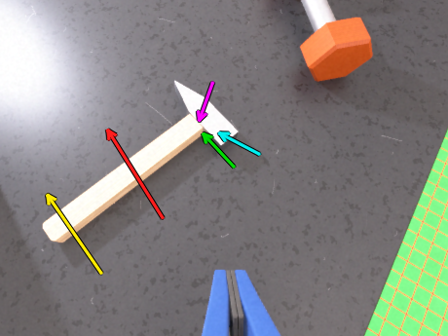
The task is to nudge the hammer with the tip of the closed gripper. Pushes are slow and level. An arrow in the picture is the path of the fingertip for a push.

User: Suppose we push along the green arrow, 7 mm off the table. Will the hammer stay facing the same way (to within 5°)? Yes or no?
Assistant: Yes
